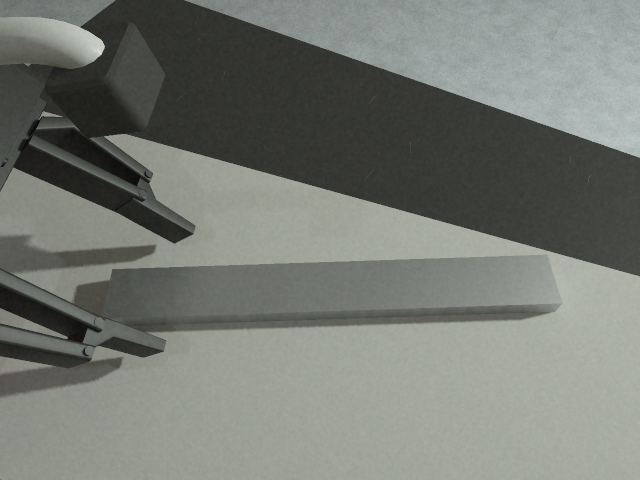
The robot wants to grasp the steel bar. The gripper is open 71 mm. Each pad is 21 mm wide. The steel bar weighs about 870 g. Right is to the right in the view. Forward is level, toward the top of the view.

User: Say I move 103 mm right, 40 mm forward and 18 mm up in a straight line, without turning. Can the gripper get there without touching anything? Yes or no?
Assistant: Yes
